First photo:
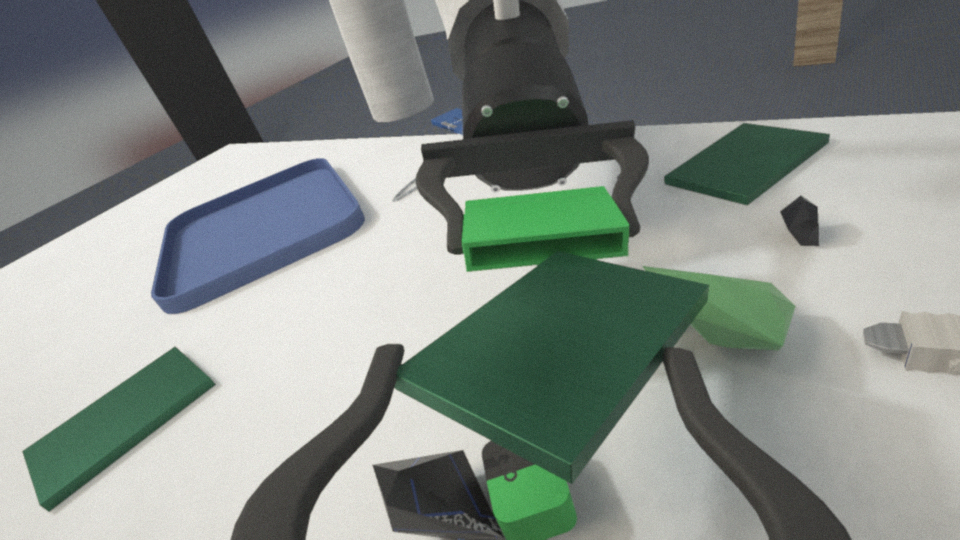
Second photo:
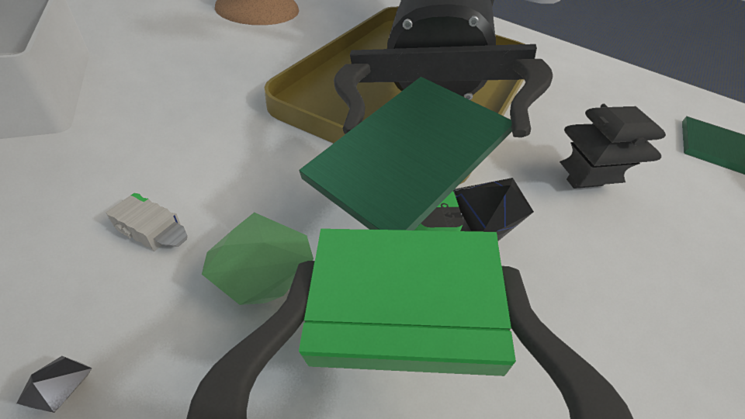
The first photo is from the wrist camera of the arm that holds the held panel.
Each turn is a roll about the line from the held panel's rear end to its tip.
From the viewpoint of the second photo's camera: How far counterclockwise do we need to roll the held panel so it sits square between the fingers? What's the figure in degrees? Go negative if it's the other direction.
+4
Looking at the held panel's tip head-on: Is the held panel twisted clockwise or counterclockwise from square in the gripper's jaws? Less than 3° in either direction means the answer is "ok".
clockwise
